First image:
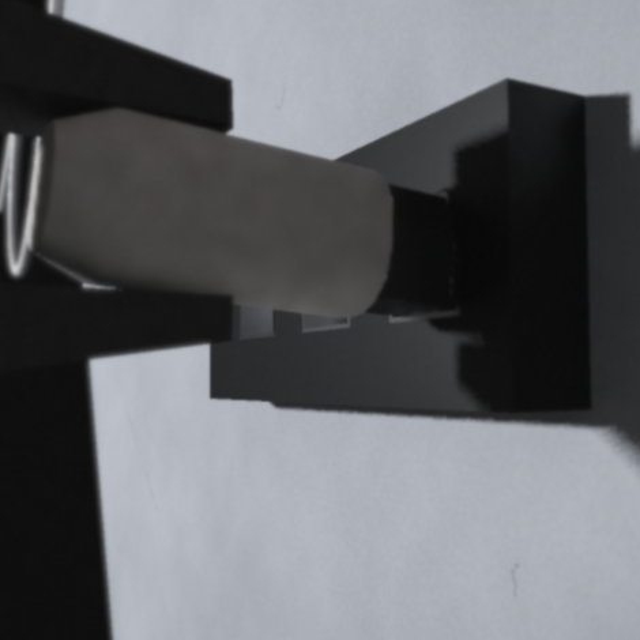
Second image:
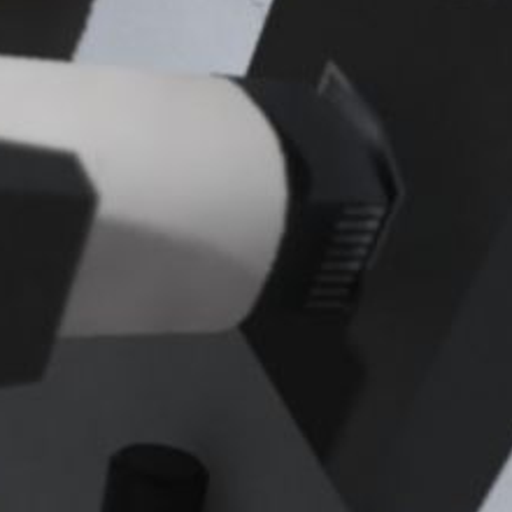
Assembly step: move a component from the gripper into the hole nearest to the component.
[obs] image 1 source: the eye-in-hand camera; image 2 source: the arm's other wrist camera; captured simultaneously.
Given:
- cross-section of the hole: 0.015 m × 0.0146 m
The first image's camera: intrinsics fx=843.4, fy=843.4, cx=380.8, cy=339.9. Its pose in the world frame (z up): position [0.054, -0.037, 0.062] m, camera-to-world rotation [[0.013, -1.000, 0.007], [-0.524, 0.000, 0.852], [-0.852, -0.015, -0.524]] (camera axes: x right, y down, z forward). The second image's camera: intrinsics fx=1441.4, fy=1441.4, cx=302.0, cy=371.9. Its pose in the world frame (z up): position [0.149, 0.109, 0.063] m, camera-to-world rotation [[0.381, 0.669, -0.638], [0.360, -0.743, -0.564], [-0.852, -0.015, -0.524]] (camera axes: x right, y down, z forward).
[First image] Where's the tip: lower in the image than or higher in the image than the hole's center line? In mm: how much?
higher, 0.1 mm
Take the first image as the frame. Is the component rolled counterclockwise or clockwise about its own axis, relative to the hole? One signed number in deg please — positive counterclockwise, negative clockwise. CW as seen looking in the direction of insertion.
0.0
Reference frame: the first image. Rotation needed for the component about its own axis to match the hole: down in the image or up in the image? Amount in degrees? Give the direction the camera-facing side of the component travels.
0.0°
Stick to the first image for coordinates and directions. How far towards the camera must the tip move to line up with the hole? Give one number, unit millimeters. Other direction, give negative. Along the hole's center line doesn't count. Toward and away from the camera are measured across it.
-1.0
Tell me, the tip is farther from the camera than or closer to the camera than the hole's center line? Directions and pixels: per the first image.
closer
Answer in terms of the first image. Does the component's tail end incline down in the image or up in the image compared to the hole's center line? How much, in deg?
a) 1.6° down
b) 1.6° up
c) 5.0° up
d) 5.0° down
c
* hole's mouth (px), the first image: [422, 259]
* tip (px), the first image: [421, 258]
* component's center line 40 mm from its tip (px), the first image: [112, 200]
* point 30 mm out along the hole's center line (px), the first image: [204, 242]
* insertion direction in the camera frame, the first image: [0.85, 0.01, 0.52]
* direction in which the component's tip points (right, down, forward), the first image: [0.85, 0.10, 0.52]
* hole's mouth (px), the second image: [335, 198]
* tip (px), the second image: [322, 207]
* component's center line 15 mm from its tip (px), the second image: [161, 202]
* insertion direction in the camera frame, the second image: [0.85, 0.01, 0.52]
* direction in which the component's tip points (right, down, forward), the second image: [0.81, -0.04, 0.58]
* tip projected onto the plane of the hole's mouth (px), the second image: [330, 207]
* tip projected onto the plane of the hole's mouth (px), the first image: [426, 258]
